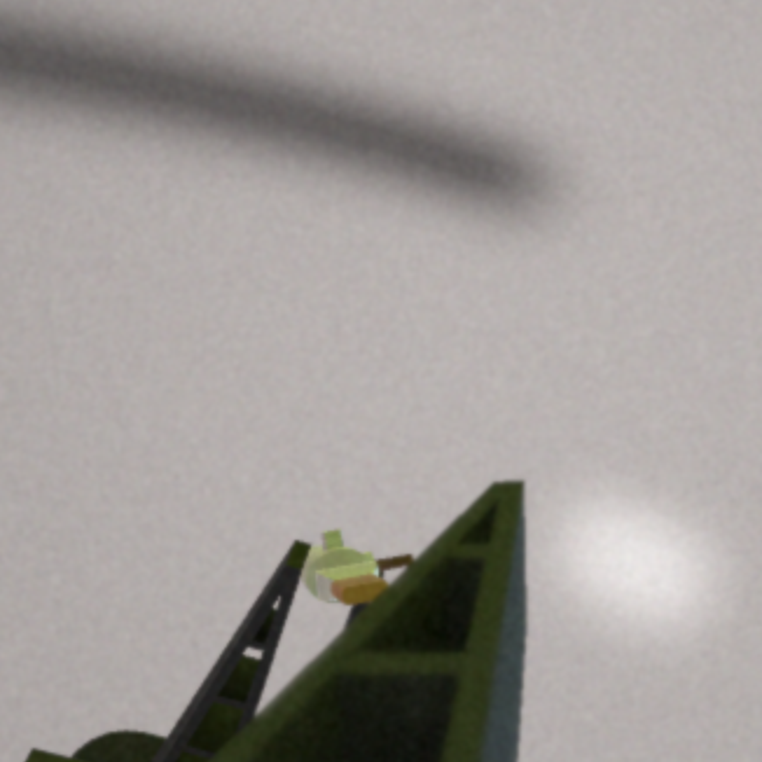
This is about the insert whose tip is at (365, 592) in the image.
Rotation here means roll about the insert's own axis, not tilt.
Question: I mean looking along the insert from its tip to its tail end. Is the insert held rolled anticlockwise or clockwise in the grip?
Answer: anticlockwise

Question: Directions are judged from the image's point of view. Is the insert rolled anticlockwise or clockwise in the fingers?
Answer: anticlockwise

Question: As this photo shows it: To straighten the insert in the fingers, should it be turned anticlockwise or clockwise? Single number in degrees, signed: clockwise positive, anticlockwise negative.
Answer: +26.2

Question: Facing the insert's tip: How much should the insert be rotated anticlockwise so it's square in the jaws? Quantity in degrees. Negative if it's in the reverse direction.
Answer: -26.2
